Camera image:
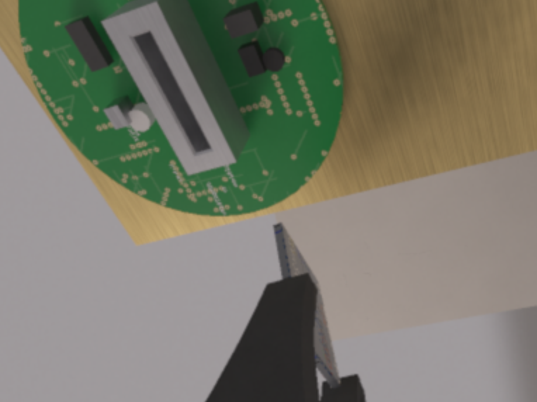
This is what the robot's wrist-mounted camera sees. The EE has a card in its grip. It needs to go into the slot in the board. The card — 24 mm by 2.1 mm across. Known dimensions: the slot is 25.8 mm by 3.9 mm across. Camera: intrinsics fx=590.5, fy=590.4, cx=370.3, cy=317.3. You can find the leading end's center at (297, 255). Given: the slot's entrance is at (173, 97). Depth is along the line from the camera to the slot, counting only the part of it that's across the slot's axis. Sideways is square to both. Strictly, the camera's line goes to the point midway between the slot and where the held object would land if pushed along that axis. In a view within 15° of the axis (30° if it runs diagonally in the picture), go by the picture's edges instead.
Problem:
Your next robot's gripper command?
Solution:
Swing the card's back end 20.3 deg left, pivoting on its leading end. Shift the card 39 mm left and 19 mm towards the camera. Then slide it straight in.
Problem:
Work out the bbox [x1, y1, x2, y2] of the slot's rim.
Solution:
[132, 31, 210, 153]
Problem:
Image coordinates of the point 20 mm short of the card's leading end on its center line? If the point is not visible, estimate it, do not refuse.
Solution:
(309, 319)
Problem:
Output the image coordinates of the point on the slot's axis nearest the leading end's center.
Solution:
(165, 107)
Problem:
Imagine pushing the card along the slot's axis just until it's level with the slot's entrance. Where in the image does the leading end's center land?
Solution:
(300, 242)
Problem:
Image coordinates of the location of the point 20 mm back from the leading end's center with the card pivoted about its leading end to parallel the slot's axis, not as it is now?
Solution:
(281, 309)
